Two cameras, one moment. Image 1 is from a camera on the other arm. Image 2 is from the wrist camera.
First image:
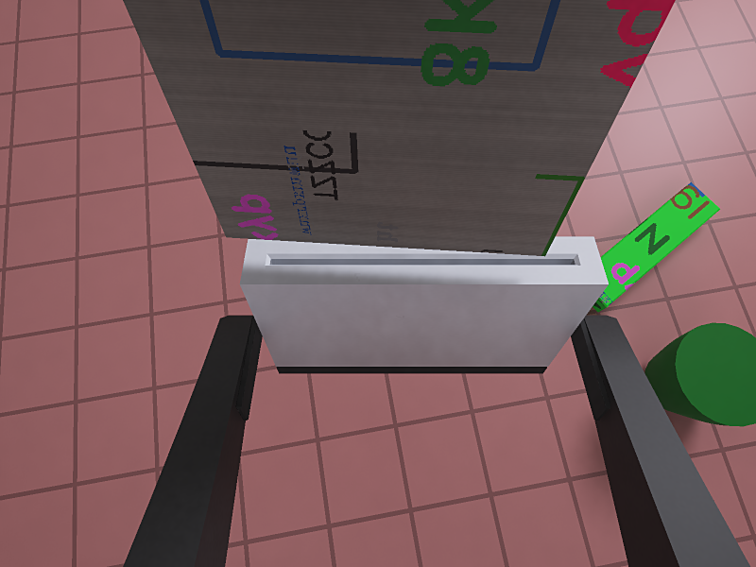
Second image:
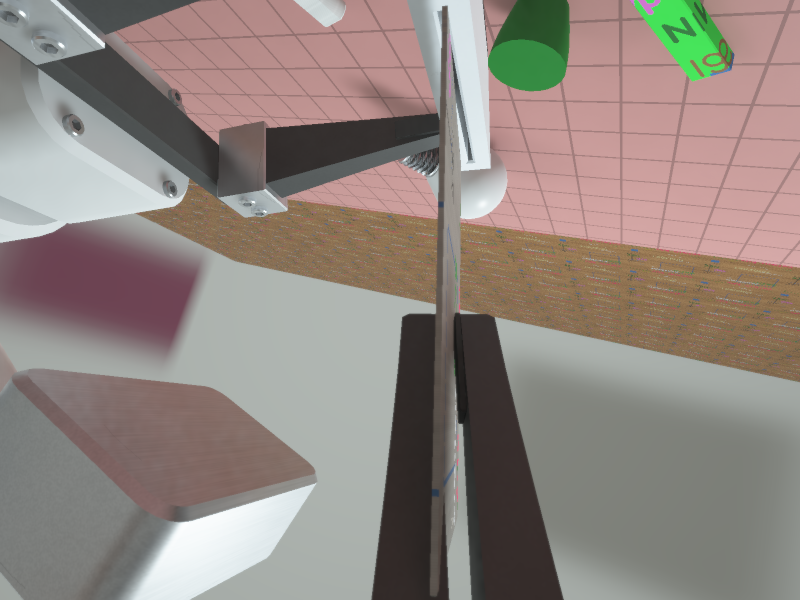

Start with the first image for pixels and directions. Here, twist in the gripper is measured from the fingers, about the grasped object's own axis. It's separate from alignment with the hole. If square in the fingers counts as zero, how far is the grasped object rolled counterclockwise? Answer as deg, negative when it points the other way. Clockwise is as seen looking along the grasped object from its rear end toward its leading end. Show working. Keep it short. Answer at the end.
Across its leading end, its midline runs from (235, 236) to (536, 254)
Square in the fingers, that would run from (241, 219) to (536, 272)
So it's rolled about 8° counterclockwise
Answer: +8
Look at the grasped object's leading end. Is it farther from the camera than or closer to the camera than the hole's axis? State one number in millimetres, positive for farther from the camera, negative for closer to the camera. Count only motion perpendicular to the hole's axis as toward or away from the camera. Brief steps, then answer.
The first image: leading end at (383, 245), hole at (422, 259)
The second image: leading end at (454, 104), hole at (459, 104)
Let g be the gap along the axis, d the offset away from the first image's camera, and s the offset to the right in the first image
s ≈ -6.9 mm
In the first image it looks 1.6 mm out along the axis: 0.59 g + 0.8 d + 0.05 s = 1.6
In the second image it looks -0.1 mm out along the axis: 0.83 g - 0.01 d + 0.56 s = -0.1
Solving: g = 4.5 mm, d = -0.9 mm
Answer: -0.9
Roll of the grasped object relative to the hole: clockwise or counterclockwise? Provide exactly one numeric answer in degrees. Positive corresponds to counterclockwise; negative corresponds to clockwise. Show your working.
Across its leading end, its midline runs from (235, 236) to (536, 254)
Matched to the hole, that would run from (232, 245) to (534, 245)
So it's rolled about 4° clockwise
Answer: -4
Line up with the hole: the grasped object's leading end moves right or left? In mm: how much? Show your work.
Leading end at (383, 245), hole at (422, 259)
Gap along the axis ≈ 4.5 mm
Pushed straight in, it lands at (383, 261)
Its miss has a component of 38.8 px left
Scale that way ≈ 5.63 px/mm
Offset = 38.8 / 5.63 = 6.9 mm
Answer: 6.9 mm right
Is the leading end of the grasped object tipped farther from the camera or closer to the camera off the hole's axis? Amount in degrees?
1 degree farther
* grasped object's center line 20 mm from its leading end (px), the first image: (385, 156)
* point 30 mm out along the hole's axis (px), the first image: (441, 119)
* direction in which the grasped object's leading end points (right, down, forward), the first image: [0.00, 0.53, 0.85]
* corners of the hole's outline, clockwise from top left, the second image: (437, 18), (445, 17), (472, 160), (467, 160)
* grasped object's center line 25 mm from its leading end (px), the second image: (452, 215)
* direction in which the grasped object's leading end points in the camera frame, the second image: [0.04, -0.97, 0.22]
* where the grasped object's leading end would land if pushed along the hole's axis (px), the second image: (453, 85)
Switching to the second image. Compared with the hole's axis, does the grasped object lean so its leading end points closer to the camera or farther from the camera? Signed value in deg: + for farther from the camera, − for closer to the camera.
0
